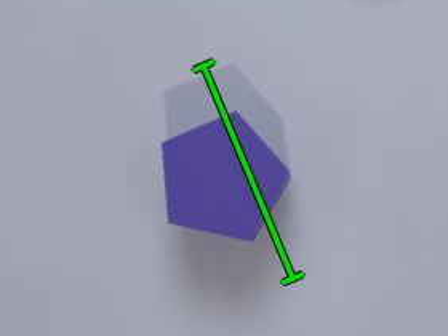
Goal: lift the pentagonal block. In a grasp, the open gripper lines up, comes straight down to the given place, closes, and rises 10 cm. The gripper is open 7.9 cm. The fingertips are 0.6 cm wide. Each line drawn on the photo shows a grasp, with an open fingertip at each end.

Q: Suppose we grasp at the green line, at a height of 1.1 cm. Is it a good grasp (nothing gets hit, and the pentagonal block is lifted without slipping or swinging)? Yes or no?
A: Yes
